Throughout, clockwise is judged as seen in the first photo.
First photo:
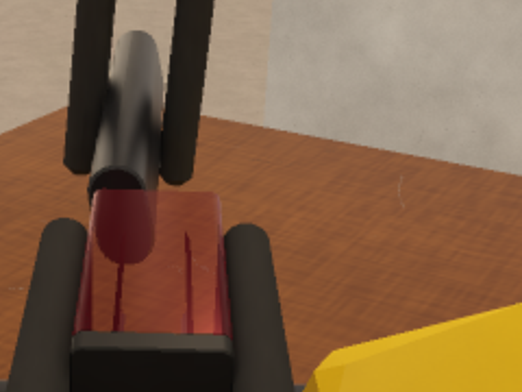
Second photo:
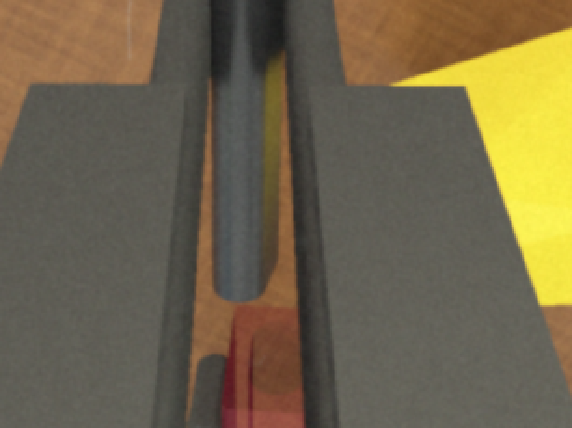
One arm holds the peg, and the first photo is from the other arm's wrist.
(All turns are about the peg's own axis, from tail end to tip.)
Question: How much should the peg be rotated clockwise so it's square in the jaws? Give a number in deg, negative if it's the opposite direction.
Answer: 16

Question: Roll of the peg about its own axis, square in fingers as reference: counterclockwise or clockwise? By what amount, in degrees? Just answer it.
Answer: 16° counterclockwise

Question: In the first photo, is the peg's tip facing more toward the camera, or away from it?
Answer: toward
